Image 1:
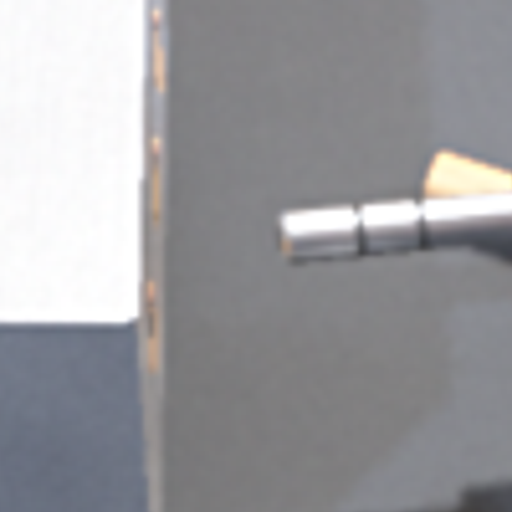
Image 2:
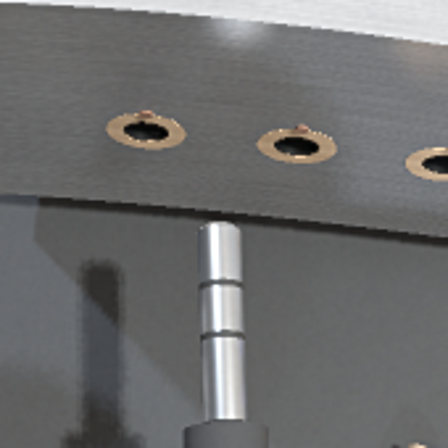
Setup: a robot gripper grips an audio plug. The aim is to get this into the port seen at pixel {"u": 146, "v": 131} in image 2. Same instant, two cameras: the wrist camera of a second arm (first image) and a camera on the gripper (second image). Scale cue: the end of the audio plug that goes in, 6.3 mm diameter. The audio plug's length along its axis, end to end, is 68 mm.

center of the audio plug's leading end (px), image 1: (280, 238)
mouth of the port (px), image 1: (152, 330)
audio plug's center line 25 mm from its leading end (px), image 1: (483, 218)
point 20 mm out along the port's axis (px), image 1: (320, 328)
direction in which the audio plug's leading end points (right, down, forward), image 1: [-0.99, 0.10, -0.03]
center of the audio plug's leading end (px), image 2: (218, 226)
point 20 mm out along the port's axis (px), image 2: (133, 254)
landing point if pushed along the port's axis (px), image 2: (226, 131)
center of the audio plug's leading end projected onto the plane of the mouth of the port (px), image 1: (153, 240)
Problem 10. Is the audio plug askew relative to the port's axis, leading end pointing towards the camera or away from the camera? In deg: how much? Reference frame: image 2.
0°
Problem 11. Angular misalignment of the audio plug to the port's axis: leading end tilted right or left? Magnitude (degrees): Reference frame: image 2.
left, 6°
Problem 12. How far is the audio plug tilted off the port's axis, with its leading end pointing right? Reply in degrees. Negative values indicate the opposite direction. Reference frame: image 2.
-6
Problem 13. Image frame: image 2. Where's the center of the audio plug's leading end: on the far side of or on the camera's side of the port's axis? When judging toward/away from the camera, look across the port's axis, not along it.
camera's side
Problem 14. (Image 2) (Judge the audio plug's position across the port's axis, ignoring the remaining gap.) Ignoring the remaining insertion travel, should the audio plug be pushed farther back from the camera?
Yes.
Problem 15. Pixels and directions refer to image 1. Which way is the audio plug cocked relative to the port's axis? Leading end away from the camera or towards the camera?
towards
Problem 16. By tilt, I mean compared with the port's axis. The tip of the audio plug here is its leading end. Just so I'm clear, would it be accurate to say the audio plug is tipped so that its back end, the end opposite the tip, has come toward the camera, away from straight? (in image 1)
No
